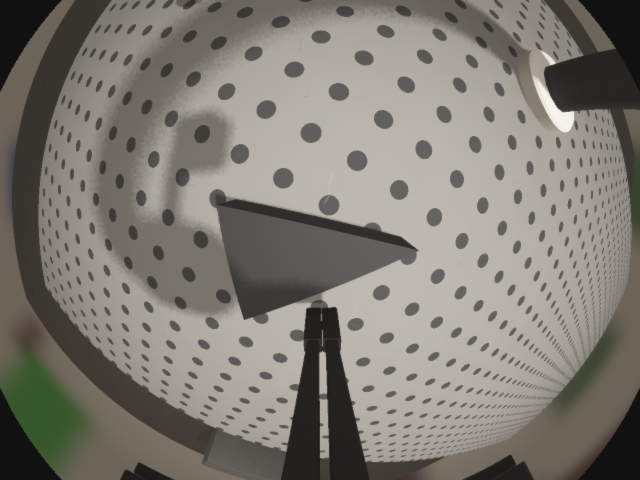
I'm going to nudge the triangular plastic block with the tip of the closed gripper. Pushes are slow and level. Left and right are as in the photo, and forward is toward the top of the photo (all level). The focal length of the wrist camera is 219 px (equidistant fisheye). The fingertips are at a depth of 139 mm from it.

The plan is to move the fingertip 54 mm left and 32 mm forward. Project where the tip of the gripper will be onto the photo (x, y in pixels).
[235, 269]

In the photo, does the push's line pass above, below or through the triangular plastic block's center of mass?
Below it

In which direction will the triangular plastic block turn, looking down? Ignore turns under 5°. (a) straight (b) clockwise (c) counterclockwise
b

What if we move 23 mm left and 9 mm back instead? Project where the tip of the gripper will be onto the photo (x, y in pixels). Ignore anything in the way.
[287, 324]

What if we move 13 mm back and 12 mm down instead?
[321, 319]

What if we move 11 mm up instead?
[321, 324]

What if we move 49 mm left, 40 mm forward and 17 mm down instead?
[249, 248]

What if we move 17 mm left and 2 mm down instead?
[295, 311]
